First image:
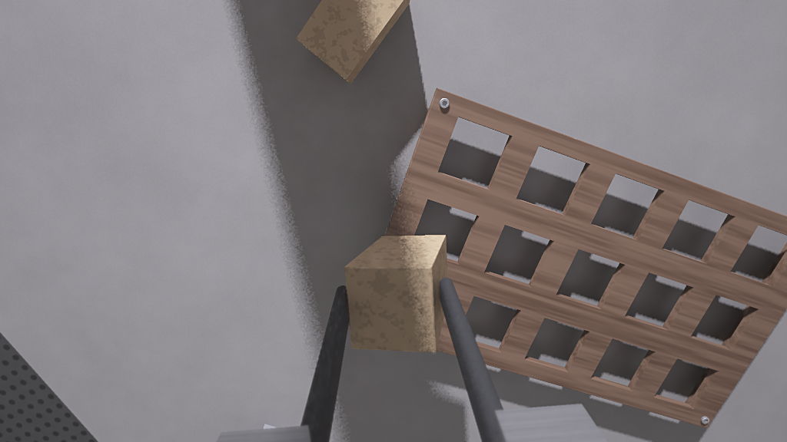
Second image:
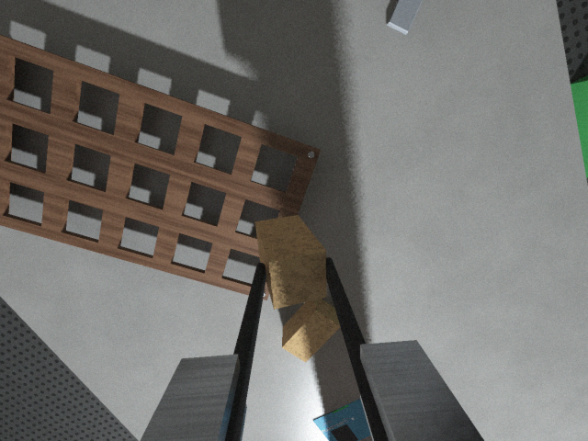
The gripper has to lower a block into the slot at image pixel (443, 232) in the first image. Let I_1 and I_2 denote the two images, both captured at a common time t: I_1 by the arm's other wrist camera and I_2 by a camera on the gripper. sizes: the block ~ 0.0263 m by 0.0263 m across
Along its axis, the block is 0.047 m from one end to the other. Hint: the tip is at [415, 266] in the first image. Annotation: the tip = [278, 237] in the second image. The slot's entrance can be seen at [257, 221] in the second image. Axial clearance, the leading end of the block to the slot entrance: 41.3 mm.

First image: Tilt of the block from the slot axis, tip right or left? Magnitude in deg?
11 deg right
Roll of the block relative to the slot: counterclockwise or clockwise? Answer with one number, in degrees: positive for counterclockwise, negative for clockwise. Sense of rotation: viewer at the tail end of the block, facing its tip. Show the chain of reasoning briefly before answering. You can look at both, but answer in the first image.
Across its tip, its midline runs from [384, 266] to [447, 266]
Matched to the slot, that would run from [386, 254] to [445, 278]
So it's rolled about 23° counterclockwise
Final answer: 23
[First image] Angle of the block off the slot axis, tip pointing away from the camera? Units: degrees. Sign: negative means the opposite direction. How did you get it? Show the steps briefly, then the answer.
Tip at [415, 266]
30 mm back along its center line: [400, 291]
If it were straight, that would be at [422, 300]
The difference has a component of 14.4 px towards the camera
At about 2.7 px/mm, that's 14.4 / 2.7 = 5.3 mm
Its tail end leans asin(5.3 / 30) = 10° that way, so its tip points away from the camera
Final answer: 10
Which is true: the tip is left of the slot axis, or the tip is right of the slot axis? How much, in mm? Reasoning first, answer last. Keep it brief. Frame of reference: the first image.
Tip at [415, 266], slot at [443, 232]
Gap along the axis ≈ 41.3 mm
Pushed straight in, it lands at [408, 236]
Its miss has a component of 34.0 px left
Scale that way ≈ 1.95 px/mm
Offset = 34.0 / 1.95 = 17.4 mm
Final answer: 17.4 mm left
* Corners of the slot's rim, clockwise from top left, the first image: [427, 199], [479, 216], [459, 264], [409, 249]
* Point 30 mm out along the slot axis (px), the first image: [454, 253]
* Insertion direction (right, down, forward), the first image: [-0.03, -0.27, 0.96]
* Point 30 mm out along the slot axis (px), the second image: [252, 234]
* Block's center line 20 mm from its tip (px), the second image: [286, 252]
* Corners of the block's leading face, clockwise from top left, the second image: [254, 221], [297, 214], [299, 252], [259, 259]
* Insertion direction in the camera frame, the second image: [-0.02, -0.28, 0.96]
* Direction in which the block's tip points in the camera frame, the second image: [-0.26, -0.36, 0.89]
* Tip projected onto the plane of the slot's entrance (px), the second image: [280, 219]
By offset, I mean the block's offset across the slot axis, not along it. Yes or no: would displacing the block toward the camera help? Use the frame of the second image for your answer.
No
